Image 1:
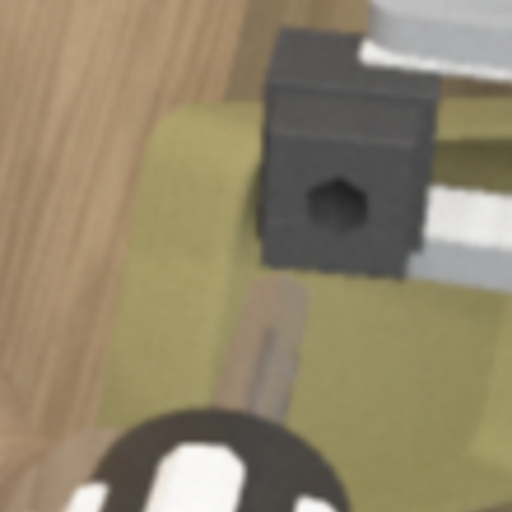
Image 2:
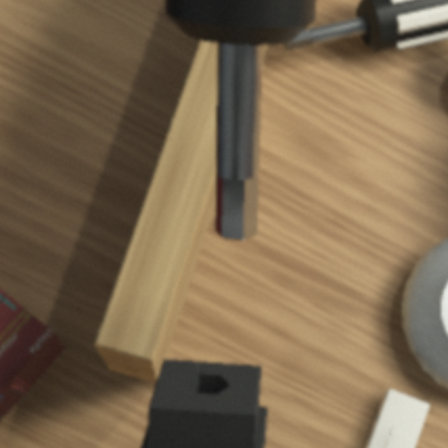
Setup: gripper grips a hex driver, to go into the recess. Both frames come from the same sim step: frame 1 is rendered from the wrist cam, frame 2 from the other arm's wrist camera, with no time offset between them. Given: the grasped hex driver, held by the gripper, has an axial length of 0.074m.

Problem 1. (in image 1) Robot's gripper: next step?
Roll the hex driver 5° anticlockwise, as seen from its rear end. Shift the hex driver 0.0038 m to the right and 0.0026 m further from the camera. Then guide it straight in.
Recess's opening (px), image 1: (337, 207)
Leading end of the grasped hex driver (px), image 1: (278, 299)
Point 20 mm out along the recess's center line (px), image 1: (318, 302)
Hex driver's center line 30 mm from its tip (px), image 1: (227, 490)
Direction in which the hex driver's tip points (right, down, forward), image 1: [0.05, -0.43, 0.90]
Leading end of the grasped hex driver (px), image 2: (235, 234)
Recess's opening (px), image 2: (207, 384)
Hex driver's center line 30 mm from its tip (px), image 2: (239, 42)
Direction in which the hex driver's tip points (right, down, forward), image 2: [-0.06, 0.93, 0.36]
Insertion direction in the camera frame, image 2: [-0.10, 0.92, 0.38]
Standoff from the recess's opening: 0.0252 m
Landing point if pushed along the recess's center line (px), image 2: (228, 375)
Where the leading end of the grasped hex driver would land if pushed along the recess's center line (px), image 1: (306, 178)
